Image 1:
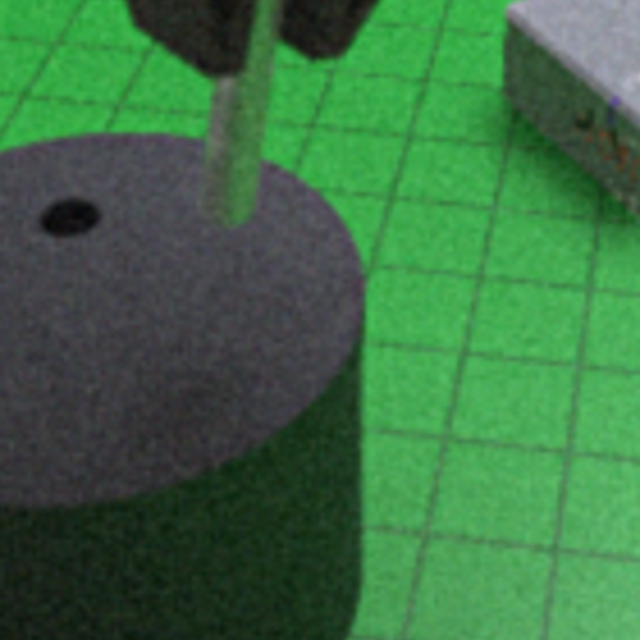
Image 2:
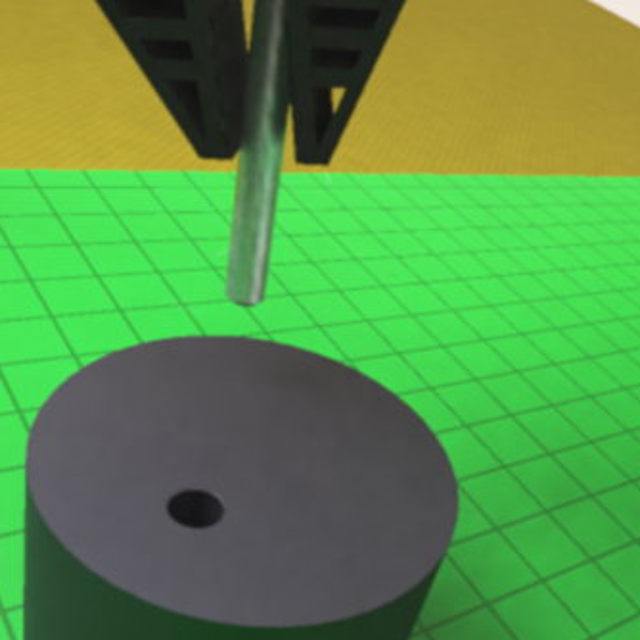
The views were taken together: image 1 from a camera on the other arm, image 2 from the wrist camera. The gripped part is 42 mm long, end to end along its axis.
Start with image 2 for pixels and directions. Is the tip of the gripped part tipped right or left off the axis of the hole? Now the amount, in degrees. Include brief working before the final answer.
Tip at x=244, y=300
30 mm back along its center line: x=272, y=52
If it were straight, that would be at x=287, y=64
The difference has a component of 17.2 px left
At about 9.55 px/mm, that's 17.2 / 9.55 = 1.8 mm
Its rear end leans asin(1.8 / 30) = 3° that way, so its tip points right
So: right, 3 deg
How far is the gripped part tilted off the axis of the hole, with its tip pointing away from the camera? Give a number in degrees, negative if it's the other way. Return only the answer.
-7
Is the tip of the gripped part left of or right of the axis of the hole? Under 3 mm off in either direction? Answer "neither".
neither
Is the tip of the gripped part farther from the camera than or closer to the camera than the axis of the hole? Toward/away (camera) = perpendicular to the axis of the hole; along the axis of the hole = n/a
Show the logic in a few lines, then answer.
Image 2: tip at x=244, y=300, hole at x=196, y=507
Image 1: tip at x=224, y=213, hole at x=69, y=216
Let g be the gap along the axis, d the offset away from image 2's camera, and s the offset to the right in image 2
s ≈ 1.2 mm
In image 2 it looks 26.6 mm out along the axis: 0.71 g + 0.7 d - 0.01 s = 26.6
In image 1 it looks -1.5 mm out along the axis: 0.79 g - 0.49 d - 0.37 s = -1.5
Solving: g = 13.7 mm, d = 24.2 mm
So: farther
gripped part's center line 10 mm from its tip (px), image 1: x=236, y=126
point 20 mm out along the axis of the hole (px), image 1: x=56, y=51
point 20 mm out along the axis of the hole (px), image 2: x=221, y=366
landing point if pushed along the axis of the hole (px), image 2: x=228, y=384
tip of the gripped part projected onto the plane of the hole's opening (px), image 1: x=229, y=328
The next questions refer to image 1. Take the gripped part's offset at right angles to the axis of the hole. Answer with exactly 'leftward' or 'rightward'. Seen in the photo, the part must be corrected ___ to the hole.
leftward
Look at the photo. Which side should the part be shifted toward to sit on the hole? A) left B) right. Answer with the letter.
A
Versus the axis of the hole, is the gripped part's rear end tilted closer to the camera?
yes
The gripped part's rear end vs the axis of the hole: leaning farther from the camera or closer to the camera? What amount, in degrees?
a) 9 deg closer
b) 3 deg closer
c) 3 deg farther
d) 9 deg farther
b
